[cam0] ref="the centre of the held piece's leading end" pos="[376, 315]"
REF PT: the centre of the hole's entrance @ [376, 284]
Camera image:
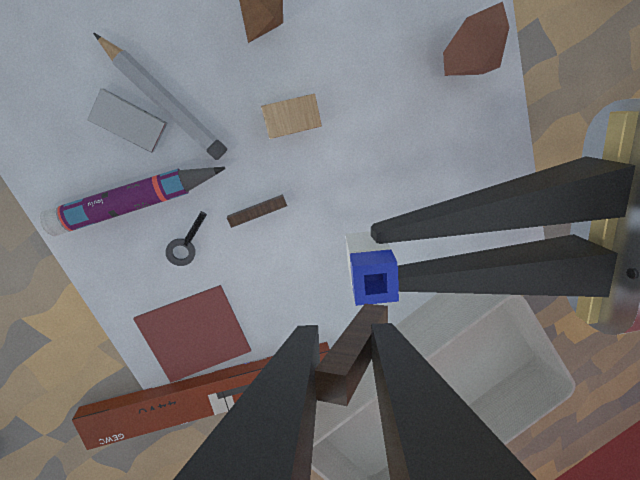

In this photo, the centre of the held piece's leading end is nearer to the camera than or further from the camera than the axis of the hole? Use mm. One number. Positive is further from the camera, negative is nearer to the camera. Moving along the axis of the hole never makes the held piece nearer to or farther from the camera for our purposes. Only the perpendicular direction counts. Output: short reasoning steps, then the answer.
Tip at [376, 315], hole at [376, 284]
Gap along the axis ≈ 23.0 mm
Pushed straight in, it lands at [367, 281]
Its miss has a component of 5.2 px nearer to the camera
Scale that way ≈ 2.45 px/mm
Offset = 5.2 / 2.45 = 2.1 mm
Answer: -2.1
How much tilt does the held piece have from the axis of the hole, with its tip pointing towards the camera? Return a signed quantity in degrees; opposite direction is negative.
-14
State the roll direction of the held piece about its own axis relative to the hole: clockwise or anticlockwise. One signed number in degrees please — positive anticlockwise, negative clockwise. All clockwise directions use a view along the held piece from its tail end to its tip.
-1
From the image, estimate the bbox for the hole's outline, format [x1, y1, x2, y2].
[364, 273, 387, 295]
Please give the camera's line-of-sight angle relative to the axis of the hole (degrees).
29°
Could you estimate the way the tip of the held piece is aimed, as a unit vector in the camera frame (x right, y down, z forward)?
[0.36, -0.21, 0.91]
